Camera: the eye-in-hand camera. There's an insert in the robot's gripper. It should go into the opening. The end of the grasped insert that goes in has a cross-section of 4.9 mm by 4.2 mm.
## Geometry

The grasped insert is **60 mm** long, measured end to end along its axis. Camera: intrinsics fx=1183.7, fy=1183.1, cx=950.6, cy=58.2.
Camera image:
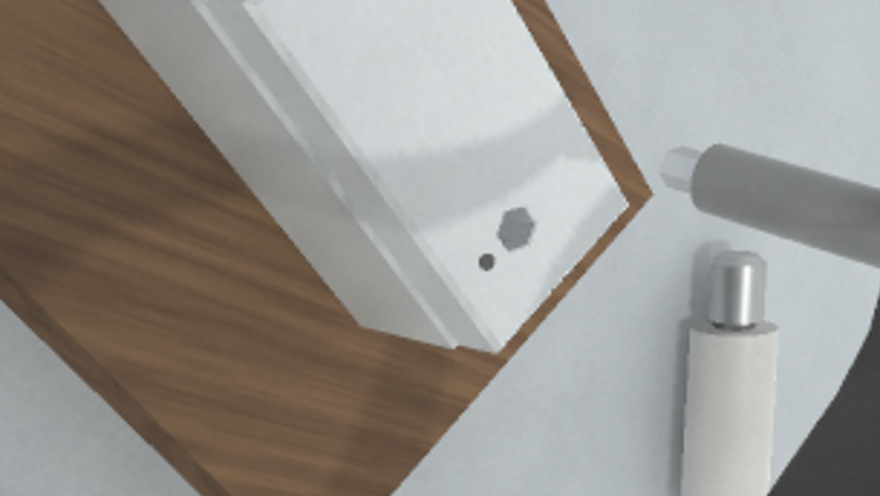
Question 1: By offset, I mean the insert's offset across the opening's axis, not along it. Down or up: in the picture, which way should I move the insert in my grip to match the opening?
down
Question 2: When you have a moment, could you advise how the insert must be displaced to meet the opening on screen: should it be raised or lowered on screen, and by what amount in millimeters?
Lowered, 10 mm
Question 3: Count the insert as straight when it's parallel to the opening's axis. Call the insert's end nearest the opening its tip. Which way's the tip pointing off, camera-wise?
Toward the camera.
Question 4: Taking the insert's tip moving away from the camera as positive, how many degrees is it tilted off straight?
-6°
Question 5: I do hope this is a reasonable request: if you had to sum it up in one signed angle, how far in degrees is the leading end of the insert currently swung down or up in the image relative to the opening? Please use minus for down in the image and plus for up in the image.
+8°
